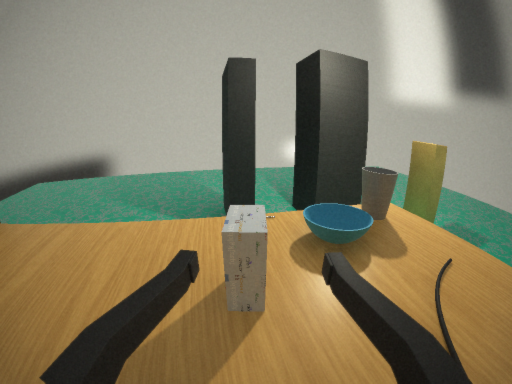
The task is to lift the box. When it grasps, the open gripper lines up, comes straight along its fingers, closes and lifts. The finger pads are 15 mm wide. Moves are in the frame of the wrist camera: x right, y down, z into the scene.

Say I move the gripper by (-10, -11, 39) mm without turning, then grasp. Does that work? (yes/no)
no
